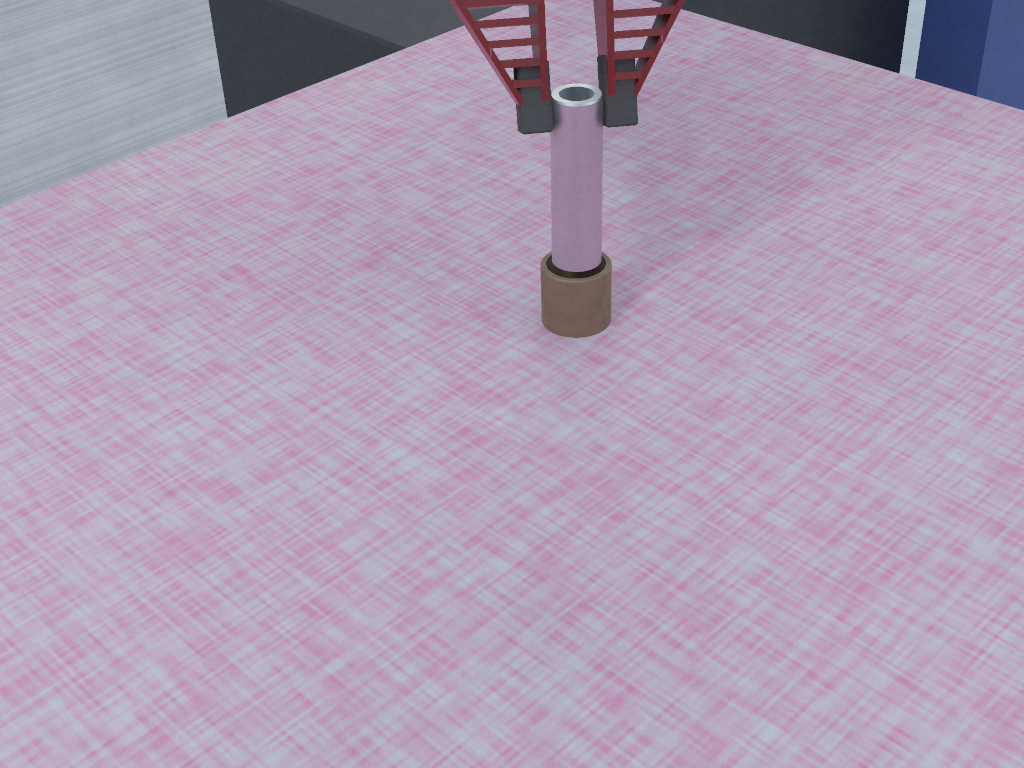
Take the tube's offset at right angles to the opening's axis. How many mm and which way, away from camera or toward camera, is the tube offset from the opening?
1.2 mm toward the camera.
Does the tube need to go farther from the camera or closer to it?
Farther from the camera, by 1.2 mm.
